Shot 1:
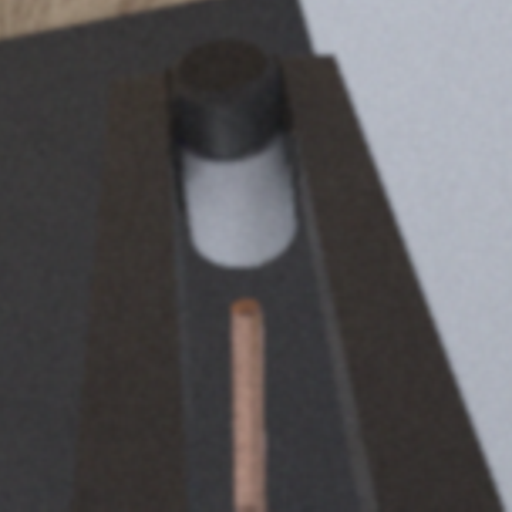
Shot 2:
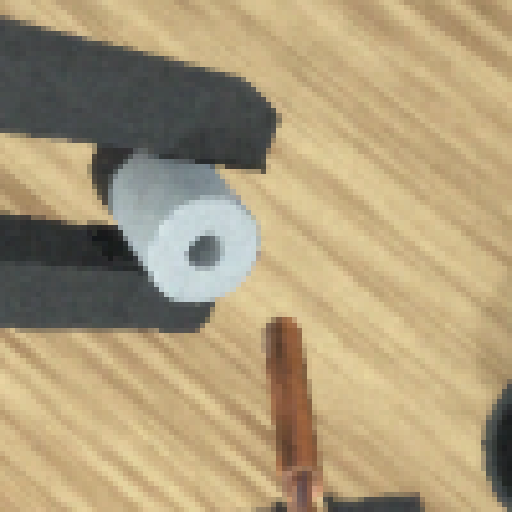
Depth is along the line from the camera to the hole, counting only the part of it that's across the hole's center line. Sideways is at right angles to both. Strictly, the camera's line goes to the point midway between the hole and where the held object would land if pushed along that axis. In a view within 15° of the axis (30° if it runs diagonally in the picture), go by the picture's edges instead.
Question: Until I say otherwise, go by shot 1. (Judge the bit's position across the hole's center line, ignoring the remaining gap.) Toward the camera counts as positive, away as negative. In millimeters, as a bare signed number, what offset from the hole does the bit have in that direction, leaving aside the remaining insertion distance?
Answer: -3.4
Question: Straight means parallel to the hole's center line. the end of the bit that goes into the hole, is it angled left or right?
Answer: right
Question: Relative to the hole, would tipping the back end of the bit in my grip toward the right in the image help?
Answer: Yes
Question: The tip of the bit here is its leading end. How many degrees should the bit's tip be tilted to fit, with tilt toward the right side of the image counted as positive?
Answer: -7°
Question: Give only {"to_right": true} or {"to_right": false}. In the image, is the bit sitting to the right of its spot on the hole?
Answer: {"to_right": false}
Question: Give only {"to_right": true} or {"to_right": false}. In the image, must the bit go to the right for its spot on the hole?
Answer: {"to_right": true}
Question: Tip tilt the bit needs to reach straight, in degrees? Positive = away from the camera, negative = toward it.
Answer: -16°
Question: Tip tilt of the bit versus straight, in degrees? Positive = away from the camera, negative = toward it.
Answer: +16°
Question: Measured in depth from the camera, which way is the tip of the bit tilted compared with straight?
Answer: Away from the camera
